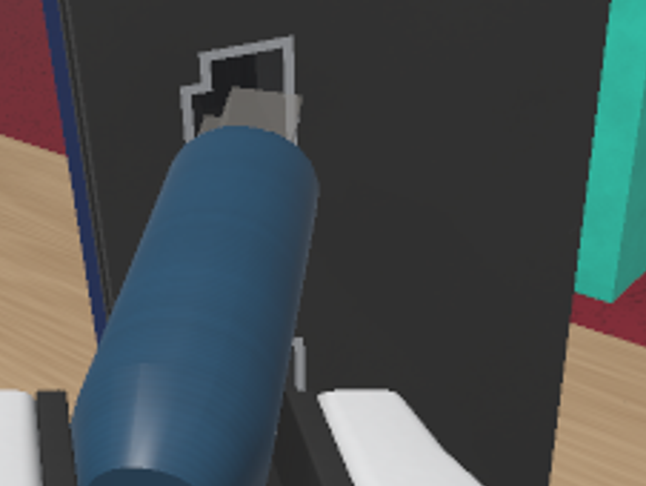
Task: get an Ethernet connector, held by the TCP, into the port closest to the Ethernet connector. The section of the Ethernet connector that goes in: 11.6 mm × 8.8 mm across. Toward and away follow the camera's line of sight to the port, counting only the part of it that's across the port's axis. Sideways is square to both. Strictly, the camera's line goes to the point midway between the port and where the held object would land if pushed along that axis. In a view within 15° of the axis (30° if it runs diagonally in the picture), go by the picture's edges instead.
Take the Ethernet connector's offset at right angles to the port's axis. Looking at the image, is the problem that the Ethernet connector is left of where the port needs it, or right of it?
It's left of it.
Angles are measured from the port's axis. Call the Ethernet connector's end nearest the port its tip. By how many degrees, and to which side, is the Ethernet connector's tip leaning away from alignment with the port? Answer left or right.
17 degrees, right
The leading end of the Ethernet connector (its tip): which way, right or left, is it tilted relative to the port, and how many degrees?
Right, 17°
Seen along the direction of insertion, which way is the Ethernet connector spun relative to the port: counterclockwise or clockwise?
It's spun clockwise.
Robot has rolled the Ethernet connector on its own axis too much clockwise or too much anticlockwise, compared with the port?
clockwise
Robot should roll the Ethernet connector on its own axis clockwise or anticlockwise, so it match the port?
anticlockwise
